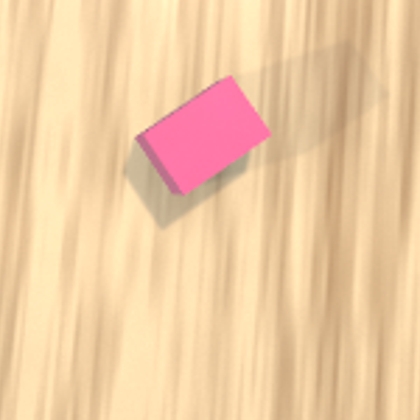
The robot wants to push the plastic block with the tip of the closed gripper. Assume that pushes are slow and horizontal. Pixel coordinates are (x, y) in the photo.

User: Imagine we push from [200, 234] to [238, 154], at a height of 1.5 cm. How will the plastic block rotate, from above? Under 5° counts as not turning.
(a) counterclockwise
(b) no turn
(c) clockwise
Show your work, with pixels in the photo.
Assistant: In the photo, it goes mostly up.
The center of mass is at [200, 136].
The push's line passes right of the center of mass.
Pushing up, right of the center of mass, turns it counterclockwise.
Answer: a
